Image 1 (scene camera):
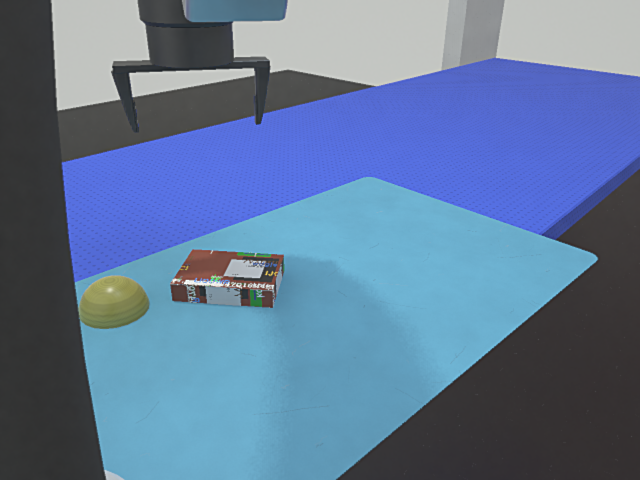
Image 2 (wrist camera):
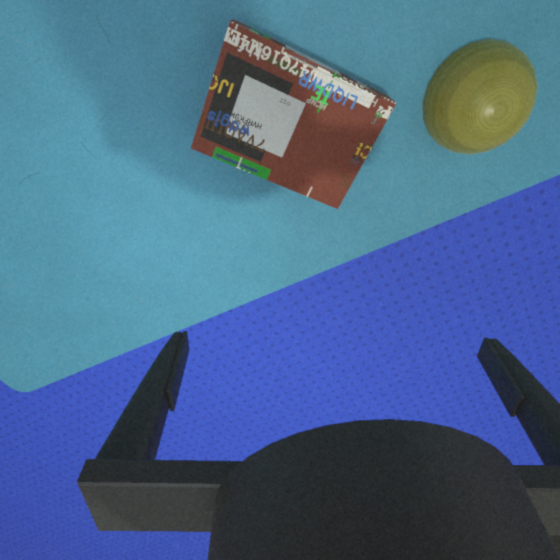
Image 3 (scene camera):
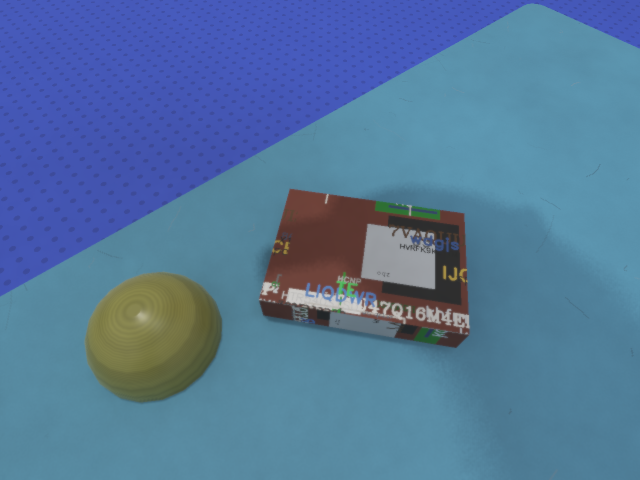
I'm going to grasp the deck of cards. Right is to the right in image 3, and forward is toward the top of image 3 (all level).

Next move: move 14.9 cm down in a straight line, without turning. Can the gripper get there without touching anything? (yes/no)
no
